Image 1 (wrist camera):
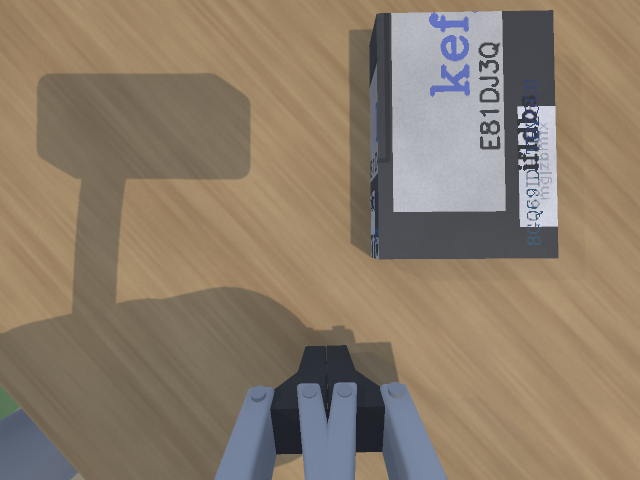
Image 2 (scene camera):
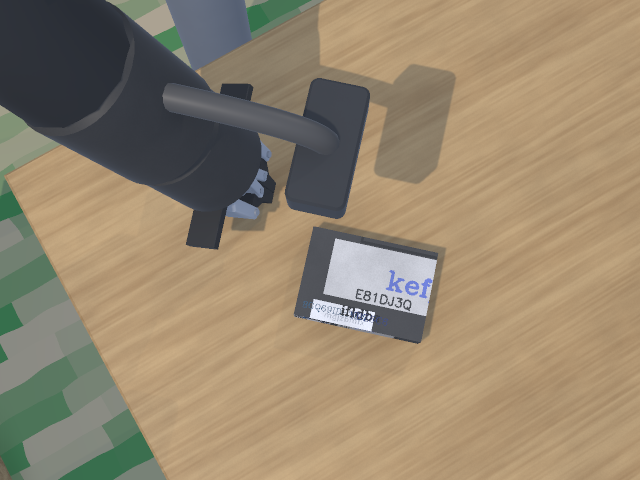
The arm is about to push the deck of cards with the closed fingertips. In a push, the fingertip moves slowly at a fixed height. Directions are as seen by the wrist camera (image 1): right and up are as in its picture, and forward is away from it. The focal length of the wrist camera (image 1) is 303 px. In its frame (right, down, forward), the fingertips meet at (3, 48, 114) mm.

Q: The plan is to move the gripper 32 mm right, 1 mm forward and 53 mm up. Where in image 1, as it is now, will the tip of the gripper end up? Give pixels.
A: (410, 226)

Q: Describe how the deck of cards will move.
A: It slides along with almost no turn.

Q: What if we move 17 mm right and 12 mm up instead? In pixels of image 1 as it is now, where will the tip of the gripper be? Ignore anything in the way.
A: (372, 333)

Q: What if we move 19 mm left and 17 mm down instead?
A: (275, 412)

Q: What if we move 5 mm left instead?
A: (313, 366)

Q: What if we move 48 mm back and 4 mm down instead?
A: (331, 474)
